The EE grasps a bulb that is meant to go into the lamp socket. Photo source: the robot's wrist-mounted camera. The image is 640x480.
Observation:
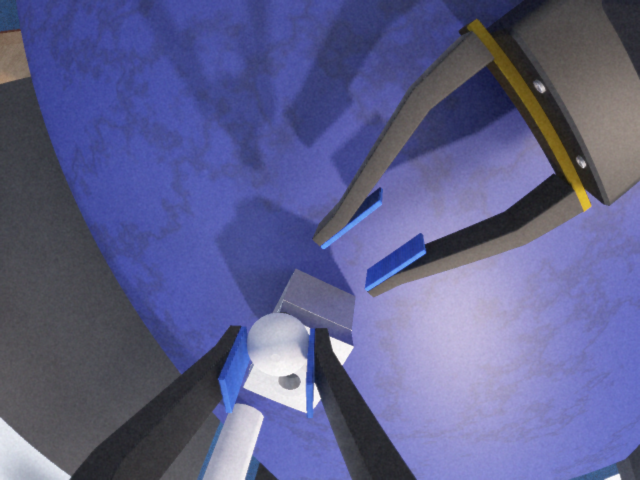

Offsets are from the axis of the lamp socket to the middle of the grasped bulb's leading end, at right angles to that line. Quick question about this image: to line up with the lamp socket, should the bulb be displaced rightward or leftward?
It should be displaced rightward.

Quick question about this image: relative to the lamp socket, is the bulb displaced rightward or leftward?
It's displaced leftward.

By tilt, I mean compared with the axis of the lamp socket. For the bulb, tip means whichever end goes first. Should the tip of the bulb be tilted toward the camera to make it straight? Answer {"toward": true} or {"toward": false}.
{"toward": true}

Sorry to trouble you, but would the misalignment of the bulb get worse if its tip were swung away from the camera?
Yes

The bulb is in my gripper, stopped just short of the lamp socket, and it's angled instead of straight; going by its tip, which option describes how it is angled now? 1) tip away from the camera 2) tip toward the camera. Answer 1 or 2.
1

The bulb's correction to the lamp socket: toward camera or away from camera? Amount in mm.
Away from camera, 38.1 mm.

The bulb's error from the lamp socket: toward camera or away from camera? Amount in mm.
Toward camera, 38.1 mm.
